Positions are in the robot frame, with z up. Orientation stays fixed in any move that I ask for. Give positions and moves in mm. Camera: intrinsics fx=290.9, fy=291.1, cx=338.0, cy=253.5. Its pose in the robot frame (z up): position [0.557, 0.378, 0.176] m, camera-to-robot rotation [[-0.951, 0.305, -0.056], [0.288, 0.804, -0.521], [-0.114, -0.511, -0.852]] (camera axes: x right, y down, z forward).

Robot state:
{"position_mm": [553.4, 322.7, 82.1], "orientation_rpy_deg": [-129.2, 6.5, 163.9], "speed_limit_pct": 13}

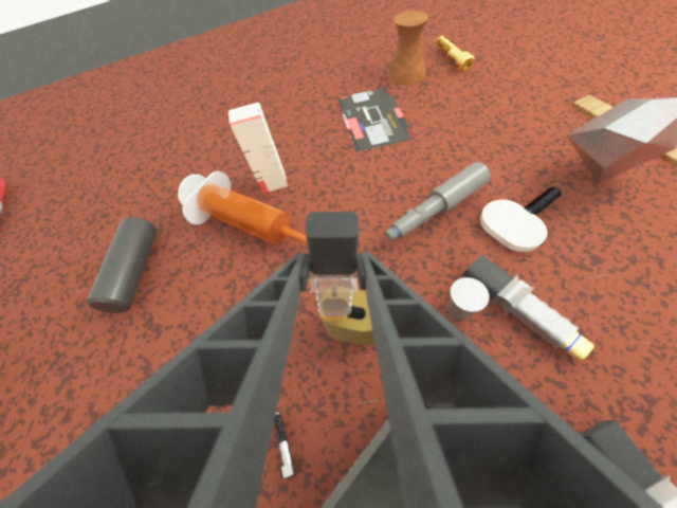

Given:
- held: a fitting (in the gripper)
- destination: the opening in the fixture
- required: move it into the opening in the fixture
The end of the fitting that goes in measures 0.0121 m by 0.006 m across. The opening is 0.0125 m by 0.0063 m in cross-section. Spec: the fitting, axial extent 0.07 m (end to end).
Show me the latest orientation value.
[-129.2, 6.5, 163.9]
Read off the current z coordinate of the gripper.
82.1 mm
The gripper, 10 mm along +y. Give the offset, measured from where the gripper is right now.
[0.0, 10.0, 0.0]
